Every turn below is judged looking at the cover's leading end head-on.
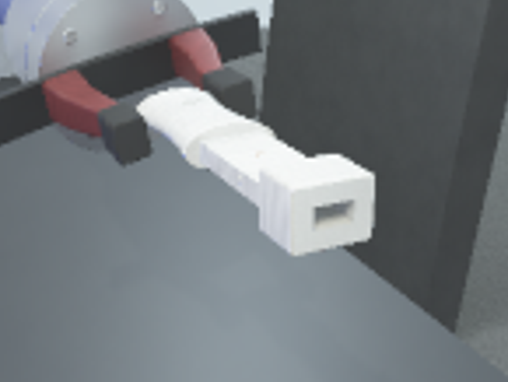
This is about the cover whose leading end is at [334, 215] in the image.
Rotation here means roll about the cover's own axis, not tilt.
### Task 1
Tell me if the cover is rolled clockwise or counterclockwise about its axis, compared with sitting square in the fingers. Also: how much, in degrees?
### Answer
clockwise, 11°
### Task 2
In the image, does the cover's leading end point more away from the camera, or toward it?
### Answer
toward
